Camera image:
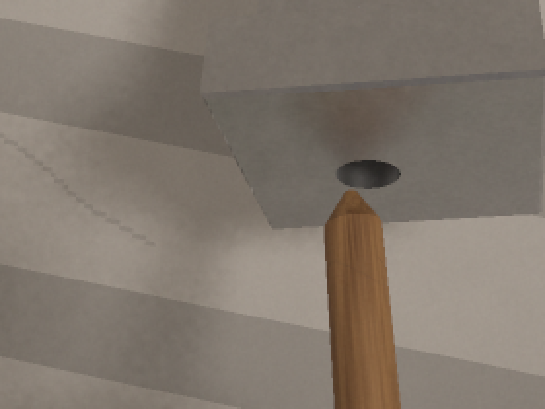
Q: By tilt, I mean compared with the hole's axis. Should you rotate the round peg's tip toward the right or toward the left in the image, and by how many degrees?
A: Toward the right, 5°
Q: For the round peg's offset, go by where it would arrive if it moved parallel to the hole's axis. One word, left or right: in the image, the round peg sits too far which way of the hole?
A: left
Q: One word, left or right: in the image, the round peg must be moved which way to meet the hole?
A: right
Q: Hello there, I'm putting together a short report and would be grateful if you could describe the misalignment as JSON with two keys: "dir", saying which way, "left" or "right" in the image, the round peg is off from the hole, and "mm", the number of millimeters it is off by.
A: {"dir": "left", "mm": 1.6}
